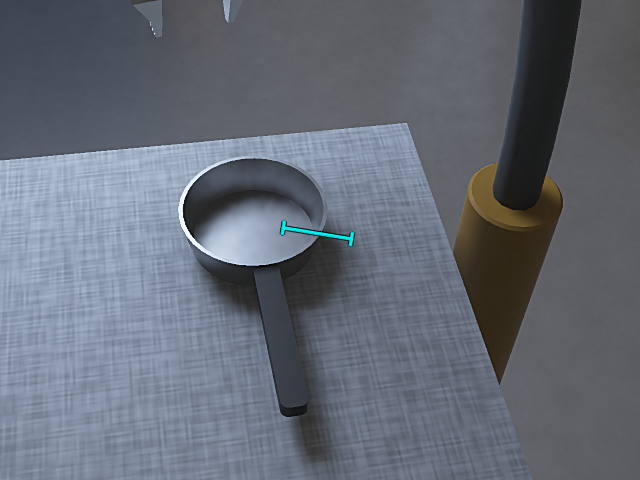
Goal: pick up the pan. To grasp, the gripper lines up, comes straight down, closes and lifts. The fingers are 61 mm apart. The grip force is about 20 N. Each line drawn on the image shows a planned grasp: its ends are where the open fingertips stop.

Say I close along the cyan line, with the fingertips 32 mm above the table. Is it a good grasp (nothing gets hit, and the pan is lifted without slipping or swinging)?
No.
